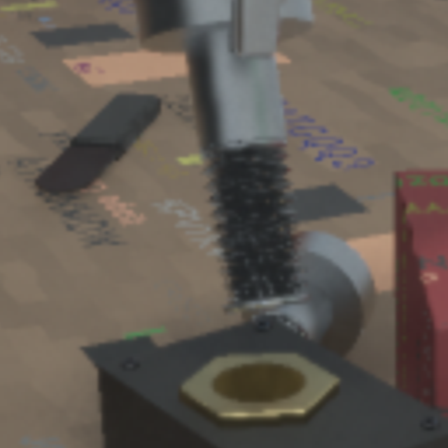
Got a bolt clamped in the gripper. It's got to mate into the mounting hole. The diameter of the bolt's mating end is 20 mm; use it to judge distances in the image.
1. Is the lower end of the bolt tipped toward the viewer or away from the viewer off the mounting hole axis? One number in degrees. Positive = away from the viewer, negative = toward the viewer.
-24
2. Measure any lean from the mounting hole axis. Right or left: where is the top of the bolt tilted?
left
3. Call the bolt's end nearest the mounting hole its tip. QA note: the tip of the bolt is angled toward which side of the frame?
Right
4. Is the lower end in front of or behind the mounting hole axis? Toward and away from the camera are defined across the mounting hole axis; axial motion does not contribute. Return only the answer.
behind
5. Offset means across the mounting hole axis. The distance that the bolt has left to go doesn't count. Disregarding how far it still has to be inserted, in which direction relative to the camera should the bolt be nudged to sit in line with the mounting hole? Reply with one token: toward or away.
toward
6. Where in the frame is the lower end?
(266, 307)
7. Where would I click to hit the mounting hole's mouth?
(259, 382)
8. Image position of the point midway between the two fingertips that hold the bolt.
(220, 29)
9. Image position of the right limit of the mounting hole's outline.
(306, 380)
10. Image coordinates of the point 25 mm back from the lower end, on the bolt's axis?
(250, 194)
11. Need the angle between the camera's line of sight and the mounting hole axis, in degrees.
65
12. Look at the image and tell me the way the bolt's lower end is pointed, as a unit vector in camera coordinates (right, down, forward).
[0.14, 0.99, 0.03]
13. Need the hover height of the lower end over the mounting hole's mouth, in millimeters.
15.0
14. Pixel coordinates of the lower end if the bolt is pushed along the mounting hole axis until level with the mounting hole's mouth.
(268, 369)
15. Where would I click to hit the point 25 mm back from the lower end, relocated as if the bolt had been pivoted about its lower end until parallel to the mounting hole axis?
(262, 199)
